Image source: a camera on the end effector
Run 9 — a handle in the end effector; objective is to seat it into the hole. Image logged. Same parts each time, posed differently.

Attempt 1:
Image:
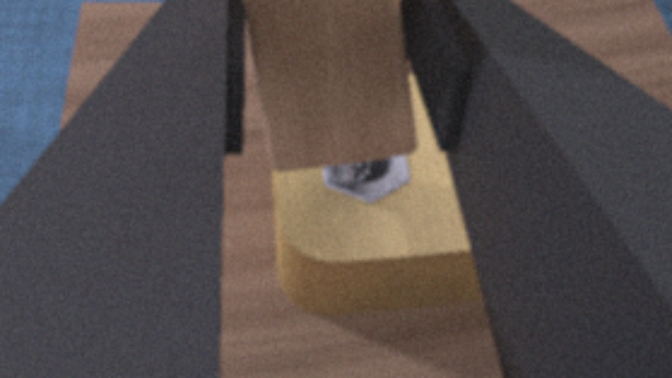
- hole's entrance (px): (365, 161)
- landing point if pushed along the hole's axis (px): (347, 166)

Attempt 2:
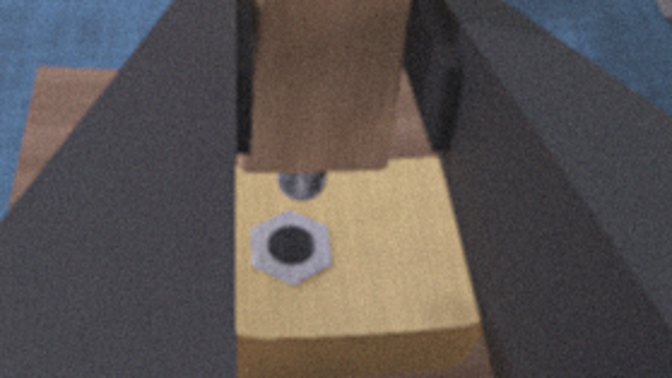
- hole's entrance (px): (291, 245)
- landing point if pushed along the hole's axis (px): (292, 244)

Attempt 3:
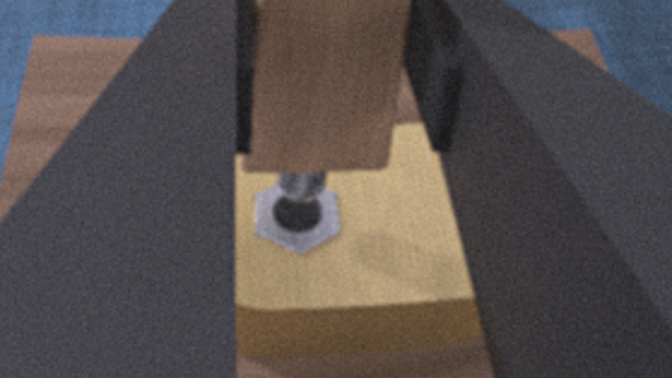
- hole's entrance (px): (297, 211)
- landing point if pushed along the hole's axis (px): (297, 211)
